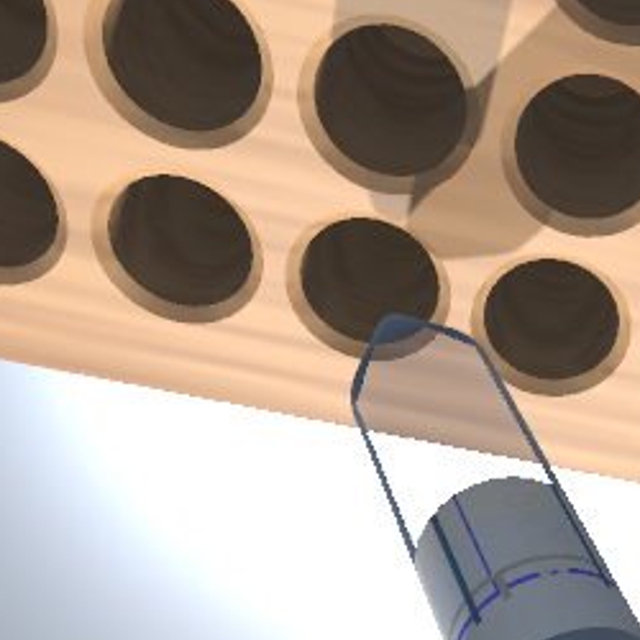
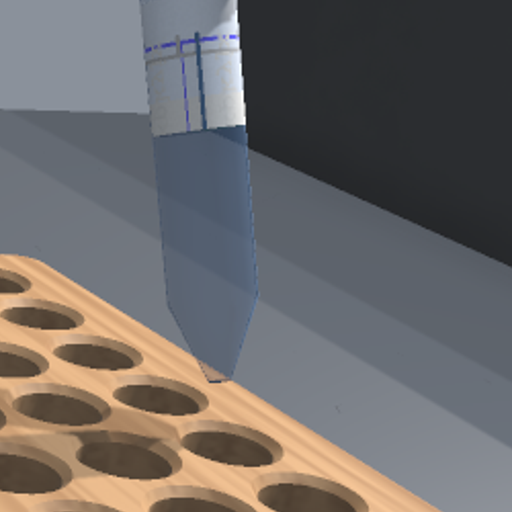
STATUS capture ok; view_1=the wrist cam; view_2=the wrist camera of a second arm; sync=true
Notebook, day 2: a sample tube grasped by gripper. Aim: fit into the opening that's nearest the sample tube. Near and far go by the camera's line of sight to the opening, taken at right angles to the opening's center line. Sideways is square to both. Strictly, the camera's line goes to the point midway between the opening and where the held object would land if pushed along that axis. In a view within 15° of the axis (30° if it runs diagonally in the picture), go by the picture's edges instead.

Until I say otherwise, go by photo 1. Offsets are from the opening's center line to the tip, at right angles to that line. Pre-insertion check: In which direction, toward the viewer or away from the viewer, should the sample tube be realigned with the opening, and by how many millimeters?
Away from the viewer, 2.3 mm
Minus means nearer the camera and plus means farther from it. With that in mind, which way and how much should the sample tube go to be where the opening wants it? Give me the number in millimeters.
+2.3 mm
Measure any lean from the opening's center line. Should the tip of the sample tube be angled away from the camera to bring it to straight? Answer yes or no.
no
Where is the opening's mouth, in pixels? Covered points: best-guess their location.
[368, 289]
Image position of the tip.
[394, 329]
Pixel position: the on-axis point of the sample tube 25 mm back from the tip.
[439, 422]
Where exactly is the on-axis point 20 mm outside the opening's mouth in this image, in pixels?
[346, 361]
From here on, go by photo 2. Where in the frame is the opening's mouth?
[228, 442]
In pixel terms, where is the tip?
[219, 381]
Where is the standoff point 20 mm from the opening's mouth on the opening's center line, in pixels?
[248, 356]
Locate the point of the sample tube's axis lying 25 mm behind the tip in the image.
[209, 264]
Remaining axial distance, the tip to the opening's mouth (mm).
12.4 mm
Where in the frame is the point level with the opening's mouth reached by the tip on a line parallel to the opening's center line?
[207, 433]
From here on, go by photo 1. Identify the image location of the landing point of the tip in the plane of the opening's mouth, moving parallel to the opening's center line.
[405, 286]
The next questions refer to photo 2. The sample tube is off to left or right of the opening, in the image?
Left
